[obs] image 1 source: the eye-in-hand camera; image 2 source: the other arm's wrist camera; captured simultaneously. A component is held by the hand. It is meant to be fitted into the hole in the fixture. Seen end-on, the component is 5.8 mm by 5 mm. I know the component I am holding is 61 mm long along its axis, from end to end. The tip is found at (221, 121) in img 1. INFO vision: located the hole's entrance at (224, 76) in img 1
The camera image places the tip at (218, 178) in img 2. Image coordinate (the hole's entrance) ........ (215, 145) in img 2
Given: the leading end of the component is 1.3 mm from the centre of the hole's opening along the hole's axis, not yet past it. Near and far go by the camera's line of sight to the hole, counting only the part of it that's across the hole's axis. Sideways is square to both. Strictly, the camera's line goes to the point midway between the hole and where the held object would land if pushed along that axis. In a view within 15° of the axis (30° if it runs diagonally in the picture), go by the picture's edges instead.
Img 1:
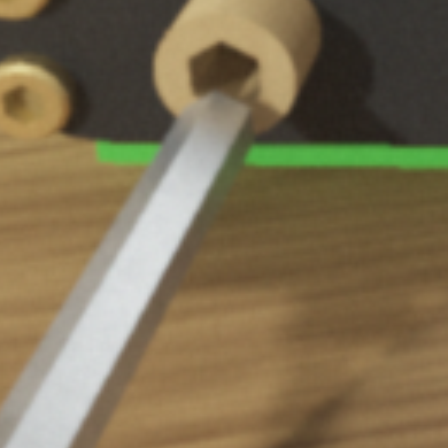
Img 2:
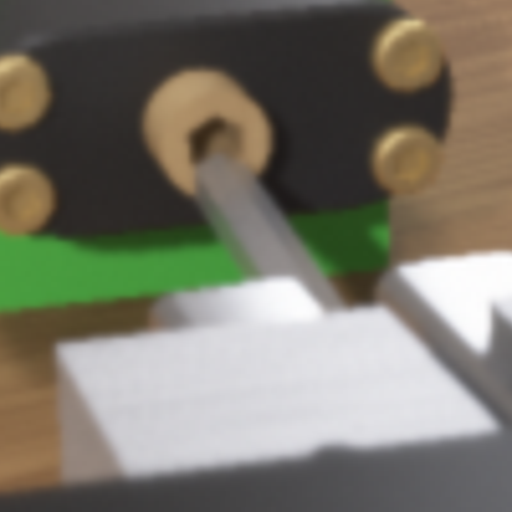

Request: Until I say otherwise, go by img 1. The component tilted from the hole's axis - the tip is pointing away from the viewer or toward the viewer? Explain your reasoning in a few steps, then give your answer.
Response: If it were straight, the component would be seen about 38° from end-on
It's seen about 40° from end-on
Its rear end leans 40 - 38 = 2° away from the viewer, so its tip points toward the viewer
Answer: toward
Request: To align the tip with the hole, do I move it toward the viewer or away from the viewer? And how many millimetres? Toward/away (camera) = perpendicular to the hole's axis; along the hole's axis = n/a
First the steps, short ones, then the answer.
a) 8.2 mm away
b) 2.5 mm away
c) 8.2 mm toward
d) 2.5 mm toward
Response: Img 1: tip at (221, 121), hole at (224, 76)
Img 2: tip at (218, 178), hole at (215, 145)
Let g be the gap along the axis, d the offset away from img 1's camera, and s the offset to the right in img 1
s ≈ 1.4 mm
In img 1 it looks 2.8 mm out along the axis: 0.59 g + 0.81 d - 0.01 s = 2.8
In img 2 it looks -1.8 mm across the axis (right is positive): -0.92 d + 0.38 s = -1.8
Solving: g = 1.3 mm, d = 2.5 mm
Answer: d
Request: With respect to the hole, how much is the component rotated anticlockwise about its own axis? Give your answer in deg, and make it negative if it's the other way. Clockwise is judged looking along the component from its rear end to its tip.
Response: 0
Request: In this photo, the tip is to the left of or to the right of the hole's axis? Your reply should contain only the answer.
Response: right
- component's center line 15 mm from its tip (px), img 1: (143, 259)
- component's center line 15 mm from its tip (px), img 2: (260, 241)
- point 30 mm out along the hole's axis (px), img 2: (310, 260)
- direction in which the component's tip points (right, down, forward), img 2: [-0.15, -0.35, 0.92]
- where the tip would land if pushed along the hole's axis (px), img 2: (215, 174)
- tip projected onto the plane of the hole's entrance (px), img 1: (227, 111)
